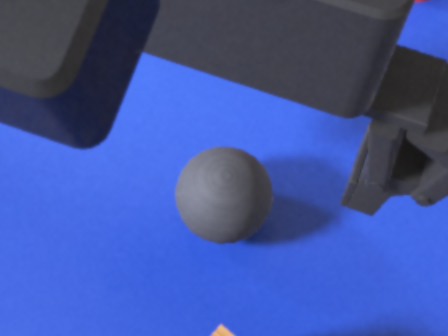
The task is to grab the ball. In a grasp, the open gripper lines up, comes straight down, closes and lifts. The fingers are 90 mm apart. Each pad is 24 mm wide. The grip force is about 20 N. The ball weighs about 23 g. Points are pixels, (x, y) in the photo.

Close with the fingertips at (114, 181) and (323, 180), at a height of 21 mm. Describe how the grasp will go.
It's held firmly, and lifts cleanly.
